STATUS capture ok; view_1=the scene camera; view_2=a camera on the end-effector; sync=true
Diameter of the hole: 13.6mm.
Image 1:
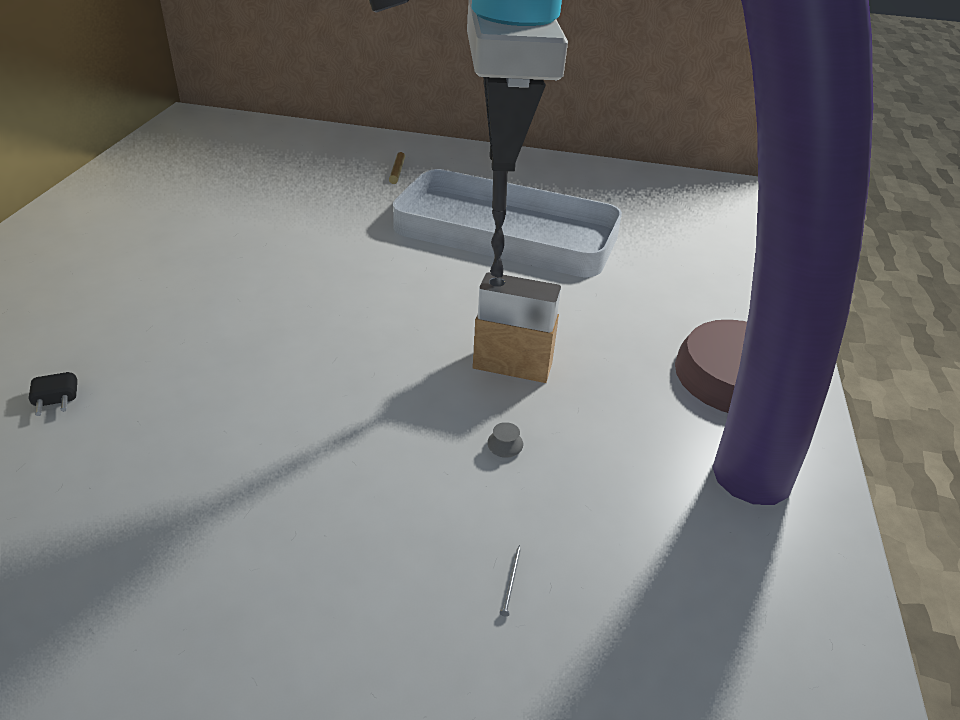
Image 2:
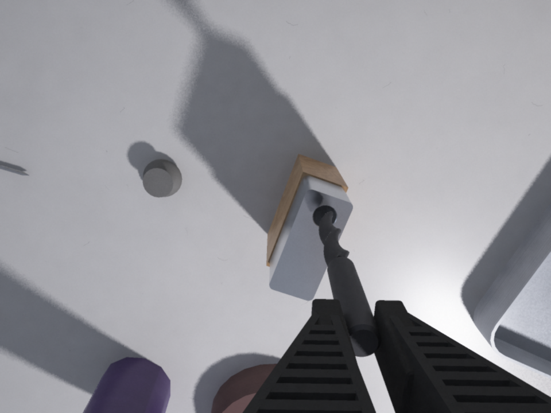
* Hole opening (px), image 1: [497, 282]
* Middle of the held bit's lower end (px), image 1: [496, 275]
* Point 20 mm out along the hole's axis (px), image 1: [498, 262]
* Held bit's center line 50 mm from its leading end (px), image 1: [498, 224]
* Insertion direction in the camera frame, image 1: [-0.05, 0.78, 0.63]
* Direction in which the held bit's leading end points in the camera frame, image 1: [-0.01, 0.76, 0.65]
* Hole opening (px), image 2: [324, 216]
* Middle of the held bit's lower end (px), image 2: [326, 219]
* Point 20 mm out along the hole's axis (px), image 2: [328, 229]
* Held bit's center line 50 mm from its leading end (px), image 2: [336, 254]
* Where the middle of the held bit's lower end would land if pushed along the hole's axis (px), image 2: [324, 215]
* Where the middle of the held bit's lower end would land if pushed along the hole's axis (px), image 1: [496, 282]
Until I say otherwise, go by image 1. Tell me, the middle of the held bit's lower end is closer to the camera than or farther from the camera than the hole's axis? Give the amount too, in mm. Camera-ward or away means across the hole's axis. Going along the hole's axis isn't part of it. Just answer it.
Closer, 0.1 mm
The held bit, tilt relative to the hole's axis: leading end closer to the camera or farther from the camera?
Farther
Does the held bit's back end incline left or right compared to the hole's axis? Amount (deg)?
Left, 1.7°
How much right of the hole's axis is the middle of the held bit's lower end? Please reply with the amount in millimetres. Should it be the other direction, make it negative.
-0.9
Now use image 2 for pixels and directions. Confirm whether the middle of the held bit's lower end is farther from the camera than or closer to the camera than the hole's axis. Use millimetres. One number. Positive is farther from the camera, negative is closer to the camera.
-0.8
